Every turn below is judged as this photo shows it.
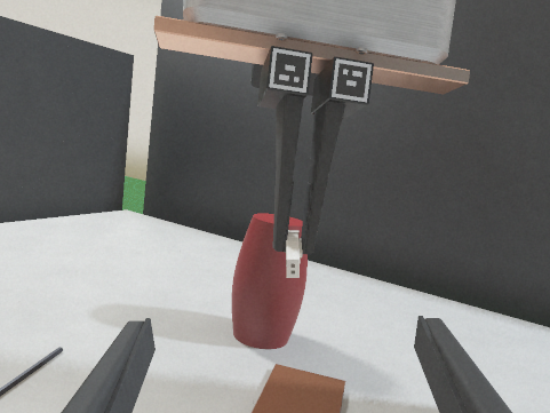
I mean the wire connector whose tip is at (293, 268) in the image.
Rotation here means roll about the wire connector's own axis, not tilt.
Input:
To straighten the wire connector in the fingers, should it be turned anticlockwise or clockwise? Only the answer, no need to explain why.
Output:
clockwise
